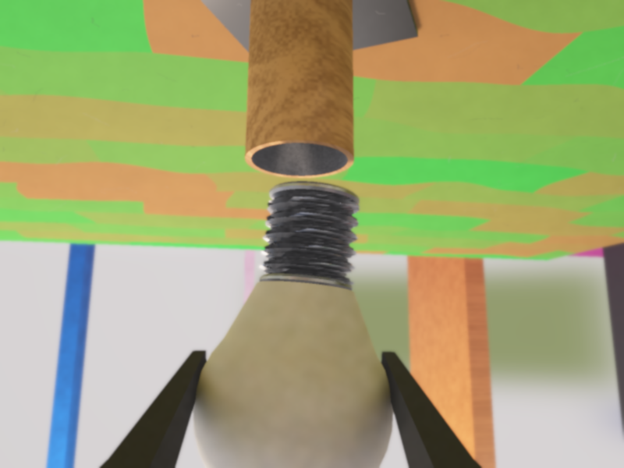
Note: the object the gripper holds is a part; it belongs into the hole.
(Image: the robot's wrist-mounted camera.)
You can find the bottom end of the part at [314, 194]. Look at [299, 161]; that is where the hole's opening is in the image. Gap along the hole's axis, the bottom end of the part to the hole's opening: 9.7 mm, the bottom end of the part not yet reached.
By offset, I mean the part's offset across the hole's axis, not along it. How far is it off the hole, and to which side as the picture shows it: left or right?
4.3 mm to the right

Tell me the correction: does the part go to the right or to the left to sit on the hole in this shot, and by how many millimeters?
To the left, 4.3 millimeters

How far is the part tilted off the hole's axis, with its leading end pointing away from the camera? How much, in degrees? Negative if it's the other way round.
0
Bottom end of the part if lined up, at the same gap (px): [299, 194]
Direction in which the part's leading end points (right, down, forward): [0.10, -0.98, 0.20]
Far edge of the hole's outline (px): [300, 176]
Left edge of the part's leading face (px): [272, 190]
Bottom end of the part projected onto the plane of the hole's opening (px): [314, 161]
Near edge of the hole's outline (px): [299, 142]
